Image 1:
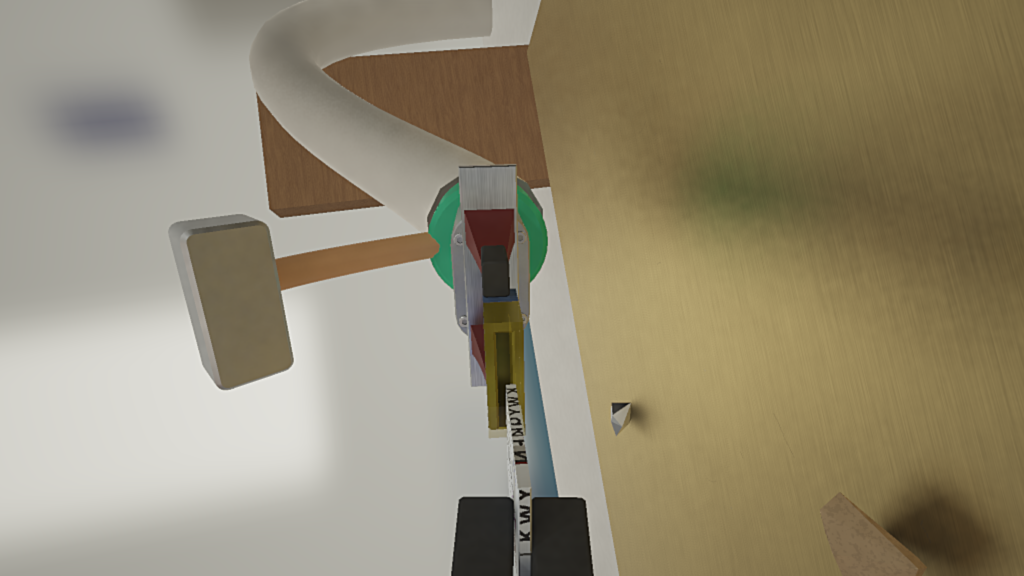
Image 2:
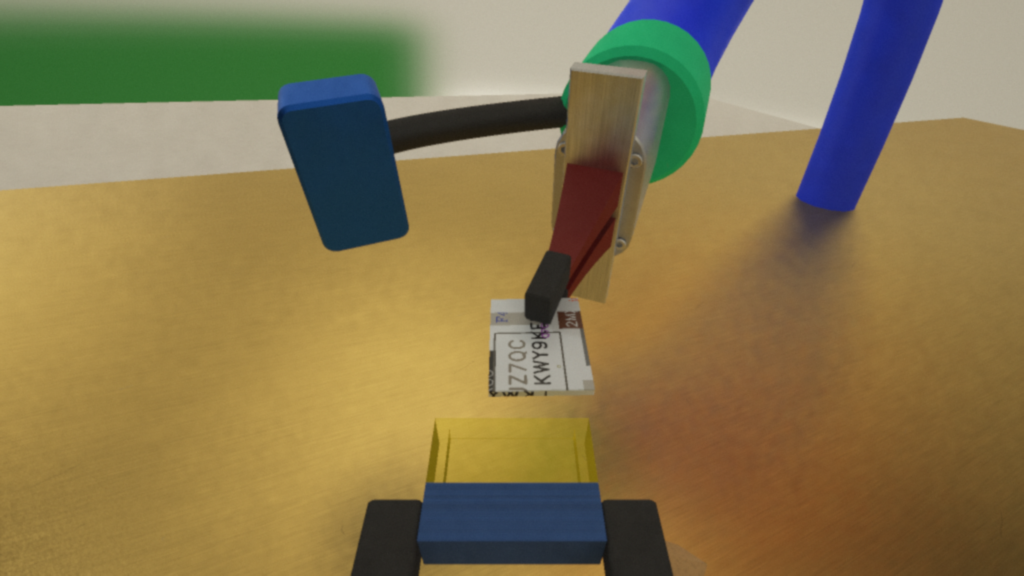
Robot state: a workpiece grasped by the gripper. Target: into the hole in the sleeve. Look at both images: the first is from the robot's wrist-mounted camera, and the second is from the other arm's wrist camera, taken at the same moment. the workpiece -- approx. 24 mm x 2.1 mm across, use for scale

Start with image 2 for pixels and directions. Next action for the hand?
Move the workpiece 6.6 mm left and 0.9 mm towards the camera. Then slide it straight in.
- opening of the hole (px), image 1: [505, 382]
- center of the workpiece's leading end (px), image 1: [511, 431]
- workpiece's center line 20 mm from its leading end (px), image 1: [518, 495]
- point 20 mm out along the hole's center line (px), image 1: [511, 433]
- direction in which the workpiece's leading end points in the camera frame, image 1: [-0.07, -0.31, 0.95]
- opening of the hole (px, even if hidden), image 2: [511, 431]
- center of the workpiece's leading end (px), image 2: [541, 393]
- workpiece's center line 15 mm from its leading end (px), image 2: [537, 345]
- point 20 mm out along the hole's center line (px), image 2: [511, 359]
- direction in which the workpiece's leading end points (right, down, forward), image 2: [0.01, 0.63, -0.78]
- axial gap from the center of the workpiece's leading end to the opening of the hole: 10.3 mm
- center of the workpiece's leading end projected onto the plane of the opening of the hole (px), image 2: [543, 432]
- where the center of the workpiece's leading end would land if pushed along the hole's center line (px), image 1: [508, 406]
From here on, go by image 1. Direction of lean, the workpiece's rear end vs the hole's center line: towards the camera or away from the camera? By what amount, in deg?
1° towards
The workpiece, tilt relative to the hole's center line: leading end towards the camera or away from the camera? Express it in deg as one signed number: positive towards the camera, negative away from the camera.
-1
